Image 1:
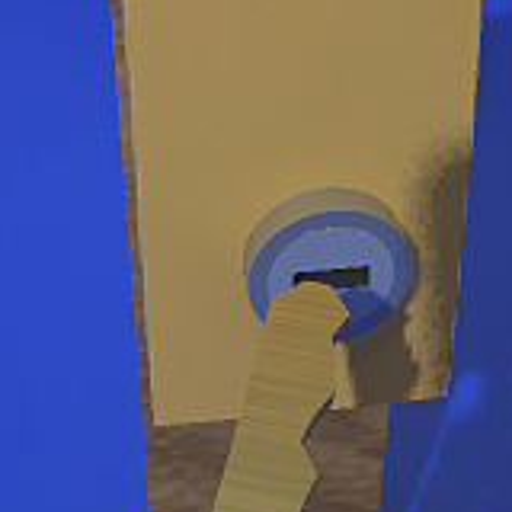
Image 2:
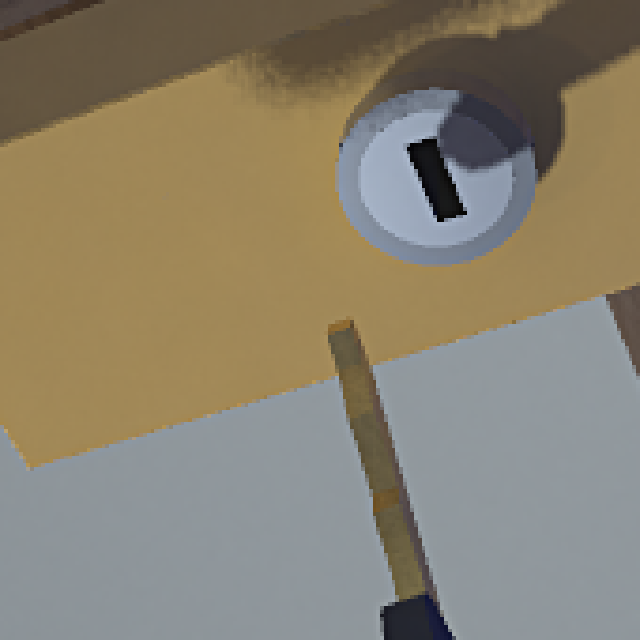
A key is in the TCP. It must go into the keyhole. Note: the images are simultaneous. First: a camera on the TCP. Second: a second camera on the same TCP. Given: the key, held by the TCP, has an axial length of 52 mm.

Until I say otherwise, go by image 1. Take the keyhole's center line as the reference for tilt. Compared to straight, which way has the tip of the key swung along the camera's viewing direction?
Toward the camera
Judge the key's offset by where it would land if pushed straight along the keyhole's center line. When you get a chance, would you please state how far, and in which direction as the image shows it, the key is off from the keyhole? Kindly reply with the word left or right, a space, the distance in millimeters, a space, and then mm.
left 2 mm
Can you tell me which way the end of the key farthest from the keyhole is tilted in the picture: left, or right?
Left
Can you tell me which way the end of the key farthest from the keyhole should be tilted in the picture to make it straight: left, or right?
Right
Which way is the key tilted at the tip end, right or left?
Right
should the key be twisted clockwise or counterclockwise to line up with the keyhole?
counterclockwise
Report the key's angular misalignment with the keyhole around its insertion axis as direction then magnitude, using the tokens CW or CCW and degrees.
CW 5
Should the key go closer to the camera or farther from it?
Farther
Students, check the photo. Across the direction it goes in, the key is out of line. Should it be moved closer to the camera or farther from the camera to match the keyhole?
Farther
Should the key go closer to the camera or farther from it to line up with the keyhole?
Farther
